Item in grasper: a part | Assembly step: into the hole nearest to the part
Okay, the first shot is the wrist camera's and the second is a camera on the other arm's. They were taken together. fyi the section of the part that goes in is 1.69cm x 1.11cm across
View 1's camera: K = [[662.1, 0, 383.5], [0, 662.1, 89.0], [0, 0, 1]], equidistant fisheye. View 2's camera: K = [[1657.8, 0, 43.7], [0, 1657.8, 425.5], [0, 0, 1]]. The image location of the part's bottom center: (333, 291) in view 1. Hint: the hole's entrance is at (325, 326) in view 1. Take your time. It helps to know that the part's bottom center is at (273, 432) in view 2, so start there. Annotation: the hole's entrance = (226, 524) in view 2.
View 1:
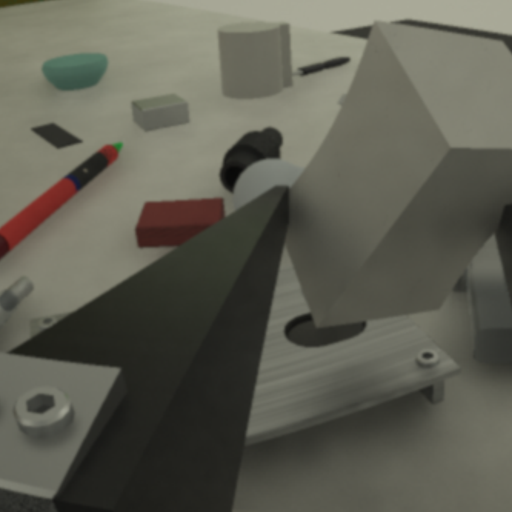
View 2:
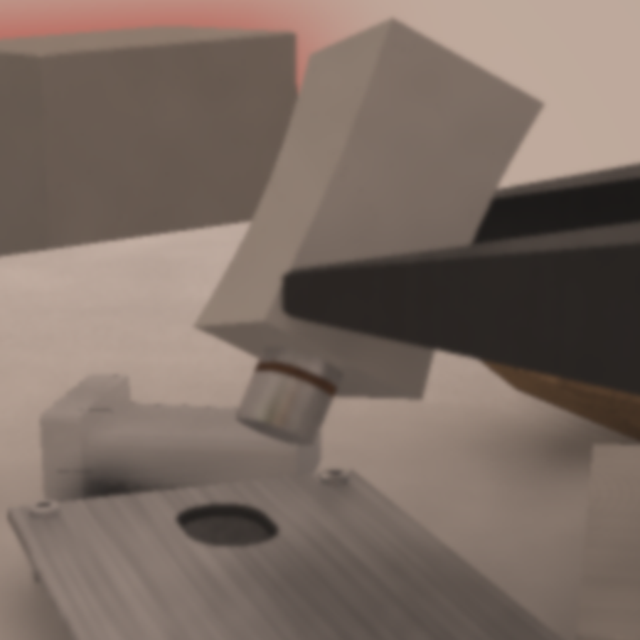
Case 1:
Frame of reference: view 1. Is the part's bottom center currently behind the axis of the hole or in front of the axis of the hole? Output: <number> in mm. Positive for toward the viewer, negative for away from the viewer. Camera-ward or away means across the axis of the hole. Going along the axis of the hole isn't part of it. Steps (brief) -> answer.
View 1: bottom at (333, 291), hole at (325, 326)
View 2: bottom at (273, 432), hole at (226, 524)
Let g be the gap along the axis, d the offset away from view 1's camera, and s the offset to the right in view 1
s ≈ 2.5 mm
In view 1 it looks 7.8 mm out along the axis: 0.82 g + 0.58 d - 0.01 s = 7.8
In view 2 it looks 7.7 mm across the axis (right is positive): -1.0 d + 0.09 s = 7.7
Solving: g = 14.8 mm, d = -7.5 mm
Answer: +7.5
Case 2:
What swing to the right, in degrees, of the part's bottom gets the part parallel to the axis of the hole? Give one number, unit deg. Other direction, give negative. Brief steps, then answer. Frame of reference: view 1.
Bottom at (333, 291)
50 mm back along its center line: (443, 139)
If it were straight, that would be at (322, 73)
The difference has a component of 110.0 px to the right
At about 5.34 px/mm, that's 110.0 / 5.34 = 20.6 mm
Its back end leans asin(20.6 / 50) = 24° that way, so its bottom points to the left
Answer: +24
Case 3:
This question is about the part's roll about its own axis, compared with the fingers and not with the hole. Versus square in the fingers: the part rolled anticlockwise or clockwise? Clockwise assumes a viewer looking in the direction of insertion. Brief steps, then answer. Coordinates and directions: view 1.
Across its bottom, its midline runs from (325, 272) to (341, 311)
Square in the fingers, that would run from (334, 273) to (332, 310)
So it's rolled about 25° anticlockwise
Answer: Anticlockwise
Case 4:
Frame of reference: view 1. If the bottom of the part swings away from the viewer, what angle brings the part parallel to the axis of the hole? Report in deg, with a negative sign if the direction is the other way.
-24
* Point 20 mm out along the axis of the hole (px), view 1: (320, 256)
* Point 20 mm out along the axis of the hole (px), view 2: (224, 405)
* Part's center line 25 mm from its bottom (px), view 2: (333, 290)
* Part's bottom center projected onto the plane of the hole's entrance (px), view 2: (274, 519)
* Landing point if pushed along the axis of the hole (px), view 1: (337, 343)
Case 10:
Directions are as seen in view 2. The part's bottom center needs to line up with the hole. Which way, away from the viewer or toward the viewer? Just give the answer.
Toward
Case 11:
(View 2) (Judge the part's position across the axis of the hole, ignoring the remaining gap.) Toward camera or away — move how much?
1.9 mm toward the camera.
